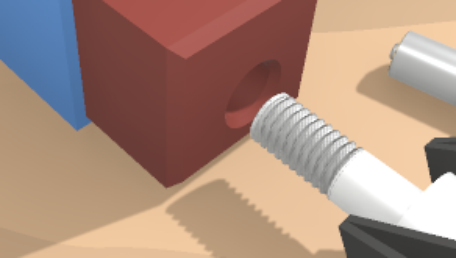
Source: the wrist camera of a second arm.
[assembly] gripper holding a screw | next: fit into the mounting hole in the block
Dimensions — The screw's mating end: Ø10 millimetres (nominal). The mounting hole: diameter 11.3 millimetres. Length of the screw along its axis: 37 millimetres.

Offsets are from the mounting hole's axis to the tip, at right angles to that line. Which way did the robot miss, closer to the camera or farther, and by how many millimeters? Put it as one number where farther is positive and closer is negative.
-1.1 mm

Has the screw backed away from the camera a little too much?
No

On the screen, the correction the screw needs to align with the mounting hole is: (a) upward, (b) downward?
(a) upward

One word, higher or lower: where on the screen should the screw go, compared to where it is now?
higher

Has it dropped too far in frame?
Yes
